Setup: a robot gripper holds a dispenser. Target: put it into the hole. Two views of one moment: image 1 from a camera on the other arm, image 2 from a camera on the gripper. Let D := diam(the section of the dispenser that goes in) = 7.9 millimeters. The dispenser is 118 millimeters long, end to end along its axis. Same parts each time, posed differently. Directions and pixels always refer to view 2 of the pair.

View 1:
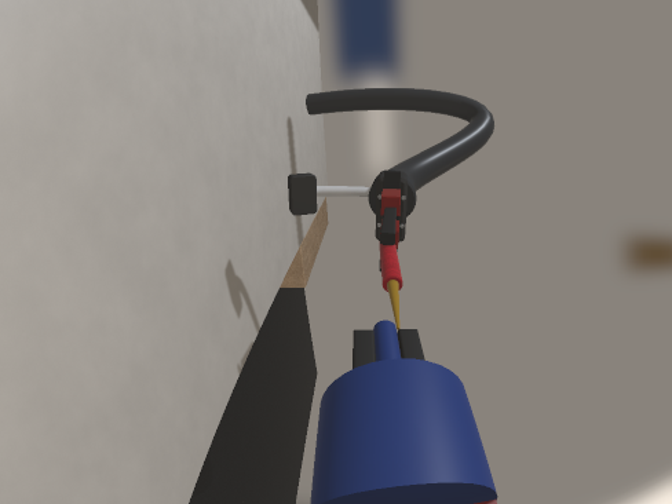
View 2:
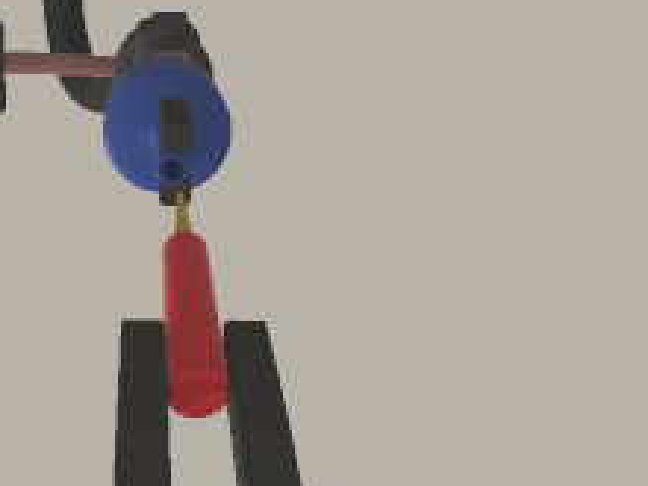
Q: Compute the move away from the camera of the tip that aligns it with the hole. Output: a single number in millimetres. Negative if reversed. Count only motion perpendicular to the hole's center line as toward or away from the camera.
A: -8

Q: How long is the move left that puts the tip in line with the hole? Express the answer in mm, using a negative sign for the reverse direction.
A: 2

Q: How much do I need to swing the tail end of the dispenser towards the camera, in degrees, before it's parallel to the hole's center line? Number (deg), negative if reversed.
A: 2

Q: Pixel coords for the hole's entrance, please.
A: (172, 169)

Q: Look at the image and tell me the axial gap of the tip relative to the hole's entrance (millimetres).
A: 4 mm

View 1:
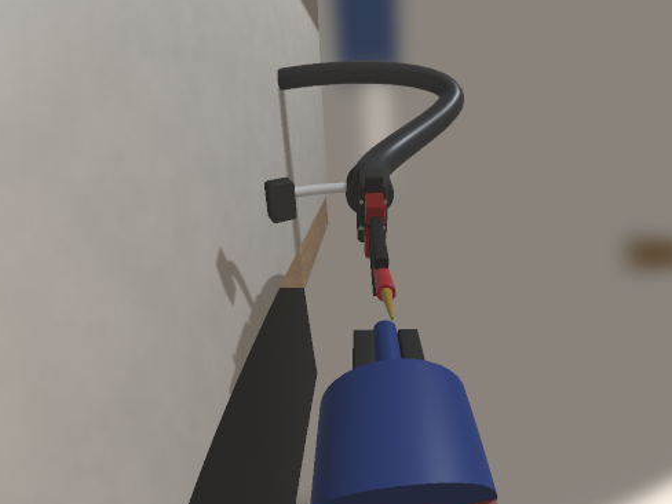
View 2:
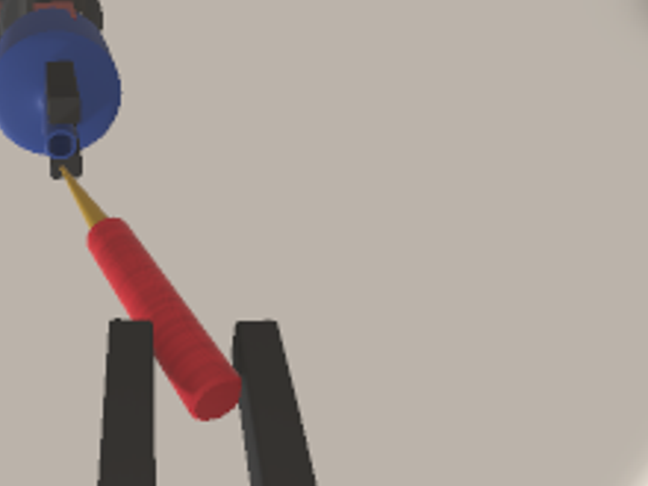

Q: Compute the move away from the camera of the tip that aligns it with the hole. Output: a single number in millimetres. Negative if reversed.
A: -5

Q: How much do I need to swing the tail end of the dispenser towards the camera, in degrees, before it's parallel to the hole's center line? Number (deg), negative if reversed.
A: 2

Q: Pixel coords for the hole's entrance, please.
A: (60, 145)

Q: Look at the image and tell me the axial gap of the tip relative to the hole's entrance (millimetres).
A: 9 mm

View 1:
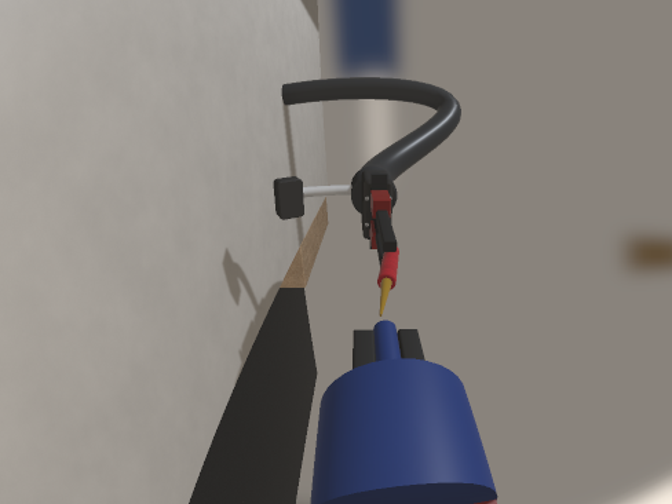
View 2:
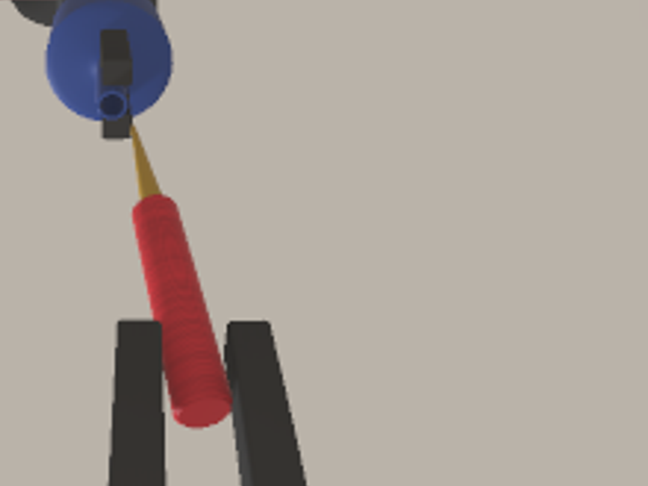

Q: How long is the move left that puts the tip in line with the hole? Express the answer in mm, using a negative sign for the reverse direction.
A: 7

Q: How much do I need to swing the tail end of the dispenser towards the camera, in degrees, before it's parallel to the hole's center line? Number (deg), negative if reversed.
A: 10

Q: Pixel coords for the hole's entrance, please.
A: (112, 105)

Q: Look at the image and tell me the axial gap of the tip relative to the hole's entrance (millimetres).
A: 22 mm

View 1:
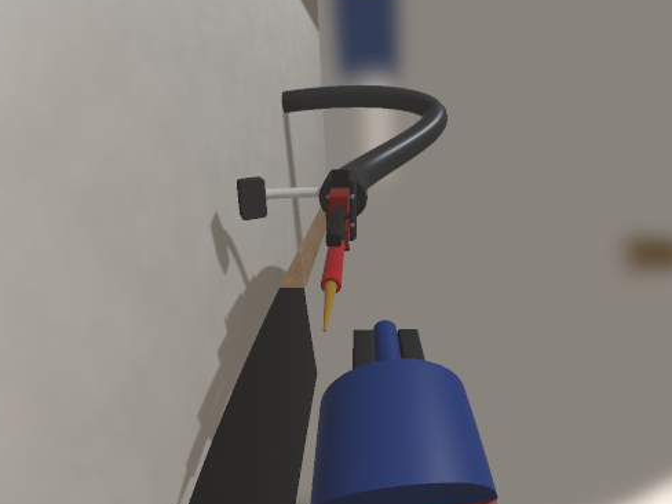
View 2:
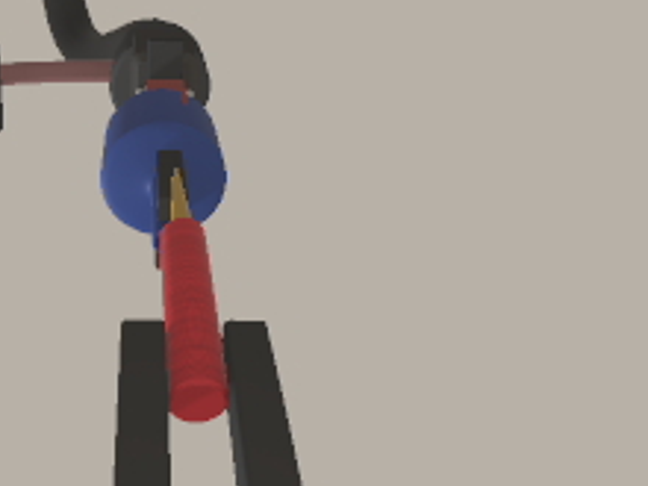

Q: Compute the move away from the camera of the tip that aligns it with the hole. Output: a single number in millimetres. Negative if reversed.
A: 31

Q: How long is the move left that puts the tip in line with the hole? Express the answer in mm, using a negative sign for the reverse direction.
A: 5

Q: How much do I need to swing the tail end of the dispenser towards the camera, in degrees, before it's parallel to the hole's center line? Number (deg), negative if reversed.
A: 0

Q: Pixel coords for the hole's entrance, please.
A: (167, 242)

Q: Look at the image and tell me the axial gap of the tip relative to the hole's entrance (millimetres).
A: 1 mm

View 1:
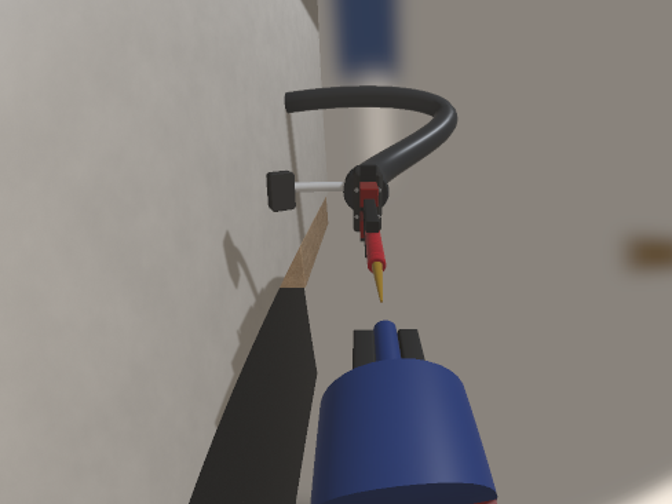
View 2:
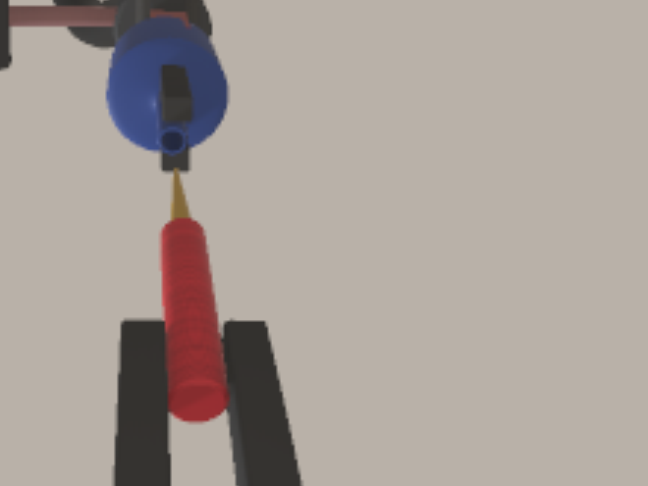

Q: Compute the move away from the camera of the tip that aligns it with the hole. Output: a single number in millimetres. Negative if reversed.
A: 0

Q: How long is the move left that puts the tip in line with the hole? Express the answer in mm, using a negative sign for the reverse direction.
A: 0

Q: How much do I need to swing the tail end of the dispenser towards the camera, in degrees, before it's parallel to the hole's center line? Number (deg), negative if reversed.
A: 0

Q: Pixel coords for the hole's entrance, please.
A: (172, 141)

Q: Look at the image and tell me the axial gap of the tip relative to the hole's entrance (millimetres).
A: 26 mm
